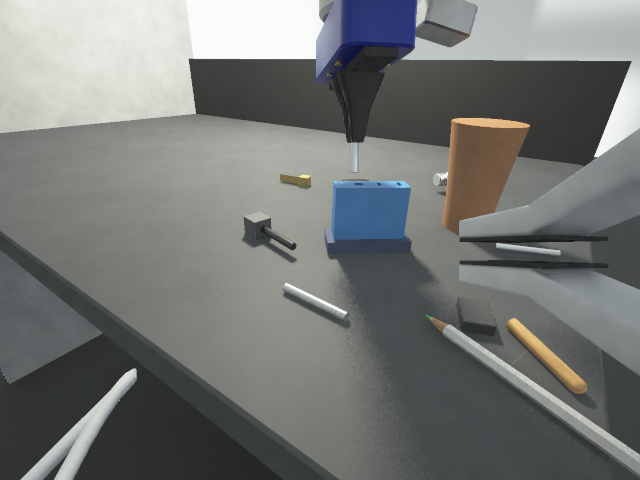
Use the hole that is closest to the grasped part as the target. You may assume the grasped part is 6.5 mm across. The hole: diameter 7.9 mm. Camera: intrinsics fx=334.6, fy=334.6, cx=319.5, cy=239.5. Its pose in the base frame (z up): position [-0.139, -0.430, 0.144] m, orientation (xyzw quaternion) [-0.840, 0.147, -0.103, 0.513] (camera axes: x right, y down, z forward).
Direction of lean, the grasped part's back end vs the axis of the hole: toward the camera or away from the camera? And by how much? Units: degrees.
Unclear from this view: somewhere between 5° toward and 25° away. A closer look or another angle would help.
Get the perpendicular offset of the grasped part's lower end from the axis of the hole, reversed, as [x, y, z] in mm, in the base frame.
[5.8, 1.6, 0.0]
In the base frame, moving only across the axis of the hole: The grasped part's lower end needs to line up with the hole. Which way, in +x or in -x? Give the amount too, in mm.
+x, 5.8 mm
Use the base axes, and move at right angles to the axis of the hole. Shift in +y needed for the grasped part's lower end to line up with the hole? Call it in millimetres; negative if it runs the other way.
1.6
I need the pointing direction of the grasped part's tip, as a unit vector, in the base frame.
[-0.08, -0.33, -0.94]
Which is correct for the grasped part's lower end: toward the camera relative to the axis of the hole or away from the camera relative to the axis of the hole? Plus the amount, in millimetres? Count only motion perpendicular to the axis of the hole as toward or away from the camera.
Hard to tell from this view: somewhere between 14.0 mm toward and 2.0 mm toward. A closer look or another angle would help.
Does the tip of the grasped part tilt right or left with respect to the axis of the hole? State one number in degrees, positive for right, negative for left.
5
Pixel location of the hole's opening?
(358,184)
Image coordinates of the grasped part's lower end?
(354,172)
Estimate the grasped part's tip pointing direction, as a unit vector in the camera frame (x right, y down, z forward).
[0.02, 0.99, 0.12]
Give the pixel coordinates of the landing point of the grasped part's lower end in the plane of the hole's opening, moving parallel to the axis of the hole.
(353,185)
